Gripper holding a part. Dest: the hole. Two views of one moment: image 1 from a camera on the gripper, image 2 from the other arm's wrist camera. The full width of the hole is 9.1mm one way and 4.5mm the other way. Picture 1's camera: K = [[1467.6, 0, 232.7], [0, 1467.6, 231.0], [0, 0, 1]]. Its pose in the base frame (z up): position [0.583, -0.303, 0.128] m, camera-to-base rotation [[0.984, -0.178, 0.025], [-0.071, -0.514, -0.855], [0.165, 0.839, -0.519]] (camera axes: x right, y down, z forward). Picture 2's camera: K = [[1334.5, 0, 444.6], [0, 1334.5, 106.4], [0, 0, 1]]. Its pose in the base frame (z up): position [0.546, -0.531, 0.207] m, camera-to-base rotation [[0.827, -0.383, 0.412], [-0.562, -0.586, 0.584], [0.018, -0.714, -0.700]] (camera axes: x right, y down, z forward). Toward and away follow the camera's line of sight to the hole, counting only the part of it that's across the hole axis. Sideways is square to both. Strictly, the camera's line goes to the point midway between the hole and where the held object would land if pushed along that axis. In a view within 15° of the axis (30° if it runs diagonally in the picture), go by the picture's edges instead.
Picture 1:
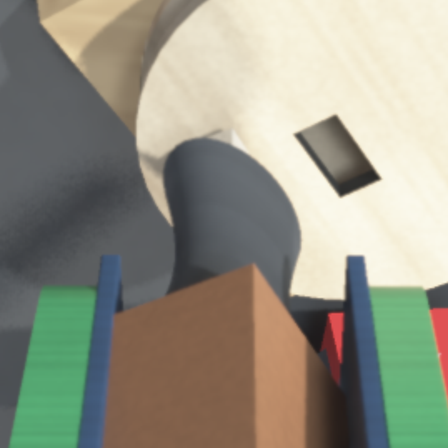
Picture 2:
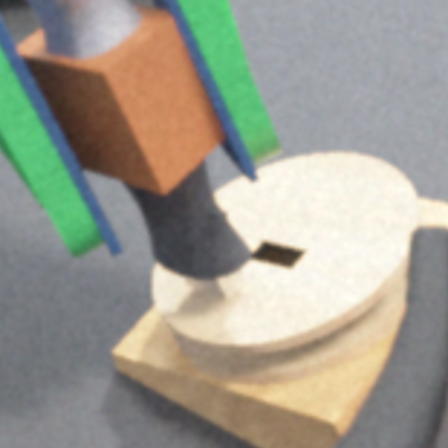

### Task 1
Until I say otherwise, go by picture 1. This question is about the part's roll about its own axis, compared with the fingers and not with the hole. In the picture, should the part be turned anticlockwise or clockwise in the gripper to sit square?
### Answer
clockwise
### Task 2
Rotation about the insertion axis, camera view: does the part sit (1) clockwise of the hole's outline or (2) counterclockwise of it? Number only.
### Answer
1
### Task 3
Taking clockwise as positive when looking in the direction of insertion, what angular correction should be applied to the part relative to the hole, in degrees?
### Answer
-4°
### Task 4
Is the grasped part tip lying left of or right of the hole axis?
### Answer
left
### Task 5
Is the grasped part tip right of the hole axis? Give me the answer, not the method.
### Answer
no
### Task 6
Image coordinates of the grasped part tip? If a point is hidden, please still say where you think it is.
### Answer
[233, 166]
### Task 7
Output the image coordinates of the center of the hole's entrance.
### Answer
[338, 157]
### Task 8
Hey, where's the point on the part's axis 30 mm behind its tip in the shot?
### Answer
[233, 417]
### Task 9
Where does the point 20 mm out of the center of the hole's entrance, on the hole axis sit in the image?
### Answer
[351, 312]
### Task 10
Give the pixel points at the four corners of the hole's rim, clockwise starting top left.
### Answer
[292, 134], [336, 113], [382, 179], [339, 198]
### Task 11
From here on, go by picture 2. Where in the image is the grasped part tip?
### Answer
[216, 283]
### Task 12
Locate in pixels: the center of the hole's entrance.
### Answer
[277, 254]
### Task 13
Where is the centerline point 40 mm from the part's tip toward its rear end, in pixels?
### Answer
[105, 57]
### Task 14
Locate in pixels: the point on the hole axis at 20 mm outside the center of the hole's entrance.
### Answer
[229, 148]
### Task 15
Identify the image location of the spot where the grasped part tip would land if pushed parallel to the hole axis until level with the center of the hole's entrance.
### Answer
[218, 288]
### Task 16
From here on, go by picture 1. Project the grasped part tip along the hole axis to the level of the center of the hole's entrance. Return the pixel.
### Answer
[233, 160]
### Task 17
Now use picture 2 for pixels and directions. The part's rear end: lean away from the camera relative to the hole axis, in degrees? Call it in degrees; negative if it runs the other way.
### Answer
0
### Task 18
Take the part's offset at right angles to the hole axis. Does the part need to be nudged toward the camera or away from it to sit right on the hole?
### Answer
Away from it
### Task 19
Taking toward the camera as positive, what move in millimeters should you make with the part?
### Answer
-1 mm
